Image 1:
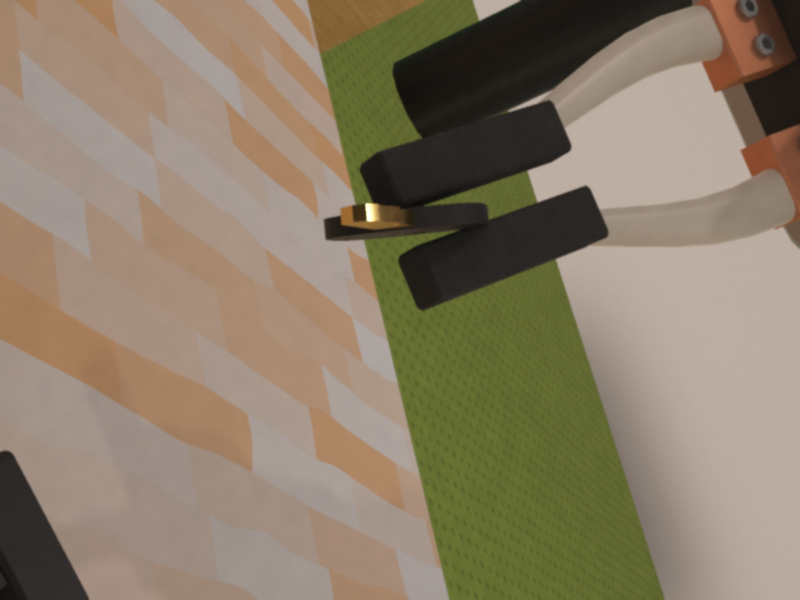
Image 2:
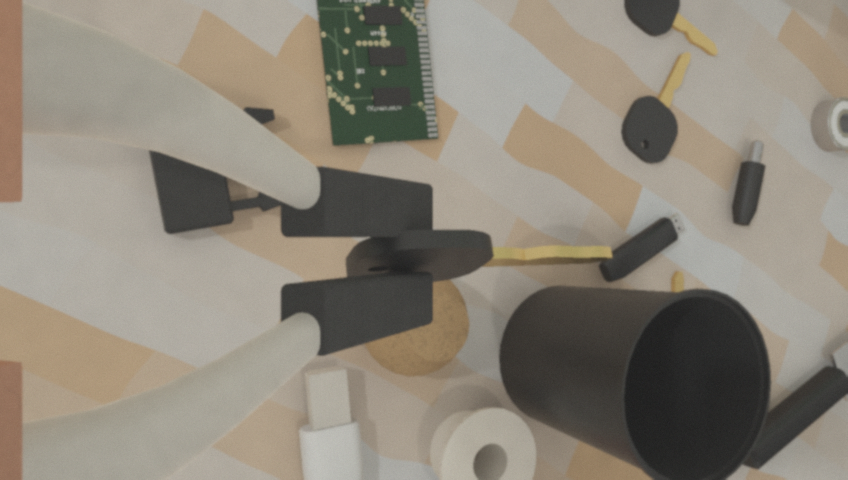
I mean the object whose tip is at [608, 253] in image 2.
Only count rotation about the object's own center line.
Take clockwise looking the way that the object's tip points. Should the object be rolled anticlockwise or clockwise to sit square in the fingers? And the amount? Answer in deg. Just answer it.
clockwise, 18°

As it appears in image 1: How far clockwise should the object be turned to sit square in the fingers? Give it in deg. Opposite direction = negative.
-18

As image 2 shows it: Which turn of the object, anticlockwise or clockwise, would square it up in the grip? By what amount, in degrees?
clockwise, 18°

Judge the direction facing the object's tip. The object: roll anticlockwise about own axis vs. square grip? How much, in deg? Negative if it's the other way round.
-18
